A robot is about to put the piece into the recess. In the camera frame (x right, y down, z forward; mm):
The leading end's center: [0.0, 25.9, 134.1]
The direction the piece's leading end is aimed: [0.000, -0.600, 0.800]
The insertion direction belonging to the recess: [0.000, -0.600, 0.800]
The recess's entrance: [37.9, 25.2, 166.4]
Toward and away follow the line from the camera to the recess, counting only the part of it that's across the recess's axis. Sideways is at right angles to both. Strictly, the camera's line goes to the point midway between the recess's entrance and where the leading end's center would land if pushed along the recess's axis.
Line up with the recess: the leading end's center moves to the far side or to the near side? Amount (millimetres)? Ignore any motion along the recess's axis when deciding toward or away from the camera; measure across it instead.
25 mm to the far side
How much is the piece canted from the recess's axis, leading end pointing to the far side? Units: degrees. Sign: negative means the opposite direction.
0
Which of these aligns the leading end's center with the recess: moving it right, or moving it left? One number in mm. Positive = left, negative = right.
-34
